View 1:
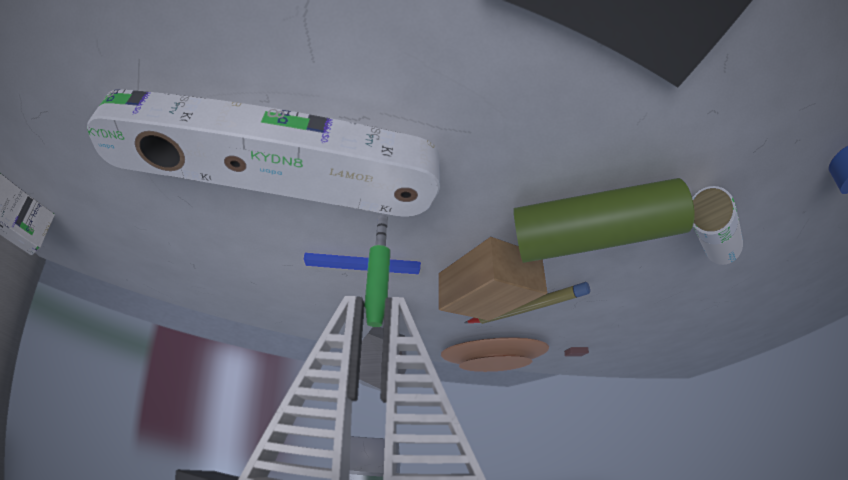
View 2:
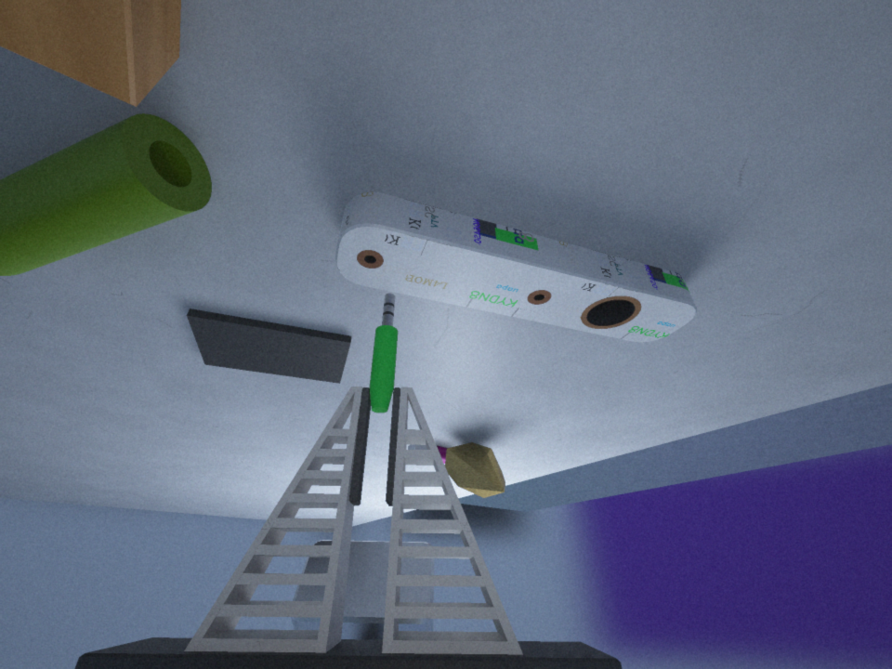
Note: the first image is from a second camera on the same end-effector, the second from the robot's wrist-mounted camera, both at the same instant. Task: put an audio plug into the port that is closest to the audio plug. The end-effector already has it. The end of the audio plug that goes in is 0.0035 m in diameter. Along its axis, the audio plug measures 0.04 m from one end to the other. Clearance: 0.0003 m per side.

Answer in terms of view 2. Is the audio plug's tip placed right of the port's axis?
Yes

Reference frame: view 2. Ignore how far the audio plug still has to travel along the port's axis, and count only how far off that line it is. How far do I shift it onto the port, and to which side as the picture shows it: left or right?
8.0 mm to the left

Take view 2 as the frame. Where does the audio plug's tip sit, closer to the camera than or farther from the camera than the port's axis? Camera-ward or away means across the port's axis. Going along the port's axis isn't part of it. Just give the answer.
Farther

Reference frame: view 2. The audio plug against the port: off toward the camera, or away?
away

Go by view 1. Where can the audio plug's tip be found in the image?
(383, 216)

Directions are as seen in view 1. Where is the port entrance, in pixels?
(405, 194)

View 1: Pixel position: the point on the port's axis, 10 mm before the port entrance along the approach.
(404, 216)

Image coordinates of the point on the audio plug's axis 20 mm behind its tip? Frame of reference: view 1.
(378, 266)

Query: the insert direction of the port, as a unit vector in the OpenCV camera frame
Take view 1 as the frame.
[0.01, -0.86, 0.52]

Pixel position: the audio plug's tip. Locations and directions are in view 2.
(390, 295)

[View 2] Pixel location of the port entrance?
(370, 259)

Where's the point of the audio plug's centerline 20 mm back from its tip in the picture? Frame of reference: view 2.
(385, 347)

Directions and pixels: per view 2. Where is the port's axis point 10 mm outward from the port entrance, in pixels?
(367, 281)

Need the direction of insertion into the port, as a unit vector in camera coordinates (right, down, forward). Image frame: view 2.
[0.01, -0.83, 0.56]

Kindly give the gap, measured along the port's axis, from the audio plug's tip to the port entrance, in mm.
12.4

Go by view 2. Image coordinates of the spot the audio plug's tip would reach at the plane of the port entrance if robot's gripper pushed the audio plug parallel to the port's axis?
(392, 267)

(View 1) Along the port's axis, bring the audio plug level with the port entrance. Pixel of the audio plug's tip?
(385, 188)
